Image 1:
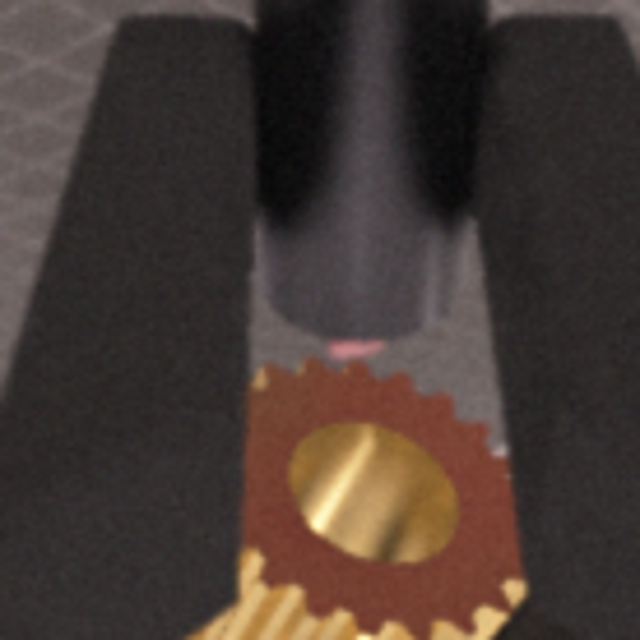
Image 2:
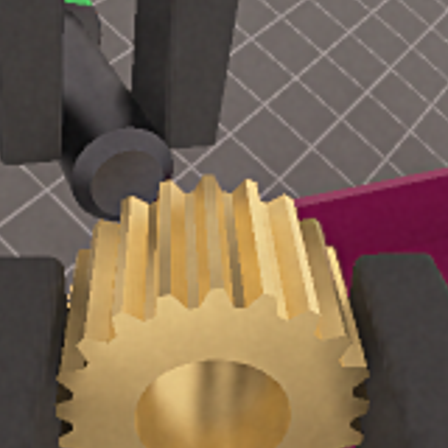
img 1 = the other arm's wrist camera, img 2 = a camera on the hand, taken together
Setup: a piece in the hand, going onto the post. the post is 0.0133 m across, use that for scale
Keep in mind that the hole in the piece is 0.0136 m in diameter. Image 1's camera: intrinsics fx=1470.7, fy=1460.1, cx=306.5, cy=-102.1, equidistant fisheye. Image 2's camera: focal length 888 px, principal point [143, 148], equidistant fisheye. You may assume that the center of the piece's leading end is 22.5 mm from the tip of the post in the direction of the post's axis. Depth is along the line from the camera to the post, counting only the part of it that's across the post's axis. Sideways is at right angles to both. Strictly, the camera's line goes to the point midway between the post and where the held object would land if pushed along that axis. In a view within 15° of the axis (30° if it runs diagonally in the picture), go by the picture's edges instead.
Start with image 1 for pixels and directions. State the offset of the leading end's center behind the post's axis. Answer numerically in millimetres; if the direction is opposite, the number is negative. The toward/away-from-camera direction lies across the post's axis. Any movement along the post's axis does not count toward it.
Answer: 1
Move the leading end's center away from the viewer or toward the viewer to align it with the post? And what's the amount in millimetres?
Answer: 1 mm toward
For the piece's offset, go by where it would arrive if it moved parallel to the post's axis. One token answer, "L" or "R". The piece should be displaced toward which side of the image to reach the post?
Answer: L
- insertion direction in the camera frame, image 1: [0.00, -0.87, -0.50]
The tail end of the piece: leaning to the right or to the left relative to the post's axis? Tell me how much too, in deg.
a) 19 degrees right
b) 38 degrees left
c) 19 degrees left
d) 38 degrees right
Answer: c
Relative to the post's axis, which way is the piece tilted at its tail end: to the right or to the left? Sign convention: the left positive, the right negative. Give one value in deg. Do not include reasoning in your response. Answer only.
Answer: 19
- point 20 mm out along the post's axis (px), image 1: [352, 475]
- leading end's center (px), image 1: [375, 490]
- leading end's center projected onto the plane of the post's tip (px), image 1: [387, 285]
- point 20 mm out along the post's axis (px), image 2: [182, 279]
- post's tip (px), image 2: [127, 183]
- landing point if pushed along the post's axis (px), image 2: [140, 185]
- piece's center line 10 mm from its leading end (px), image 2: [209, 356]
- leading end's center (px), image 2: [205, 294]
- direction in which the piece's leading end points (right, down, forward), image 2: [0.03, -0.44, 0.90]
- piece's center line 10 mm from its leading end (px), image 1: [329, 562]
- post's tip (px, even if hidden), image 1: [360, 290]
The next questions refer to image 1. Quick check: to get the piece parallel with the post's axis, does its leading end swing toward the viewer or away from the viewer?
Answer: toward
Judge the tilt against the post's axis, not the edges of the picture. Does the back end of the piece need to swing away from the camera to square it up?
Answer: Yes
